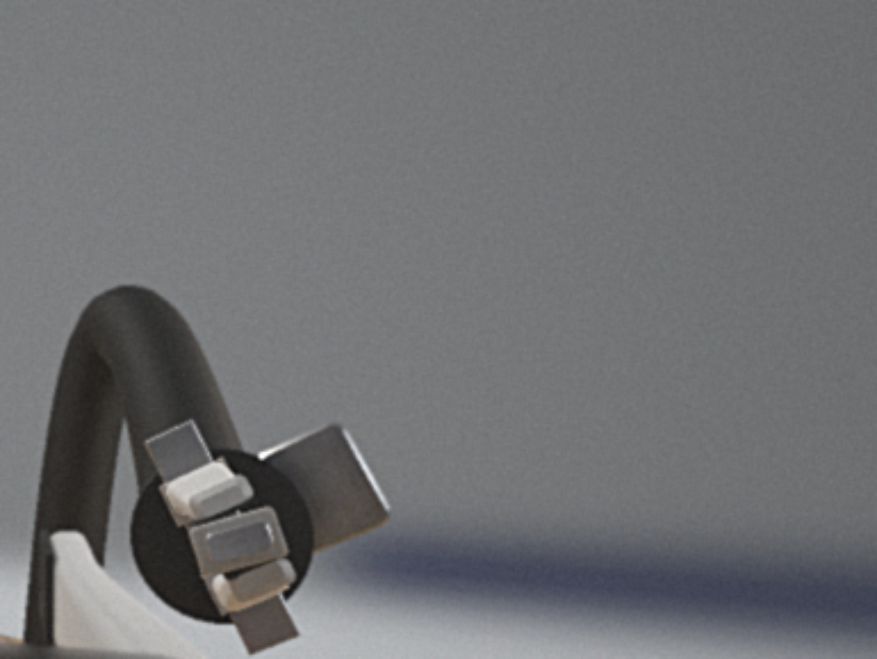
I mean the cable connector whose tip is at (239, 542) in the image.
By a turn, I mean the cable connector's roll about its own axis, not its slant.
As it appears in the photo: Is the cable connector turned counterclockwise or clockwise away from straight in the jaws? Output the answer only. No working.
Clockwise

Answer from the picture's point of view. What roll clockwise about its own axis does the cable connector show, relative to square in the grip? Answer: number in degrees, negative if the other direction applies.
8

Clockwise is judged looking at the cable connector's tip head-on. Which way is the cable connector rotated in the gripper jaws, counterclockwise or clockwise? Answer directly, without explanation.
Clockwise
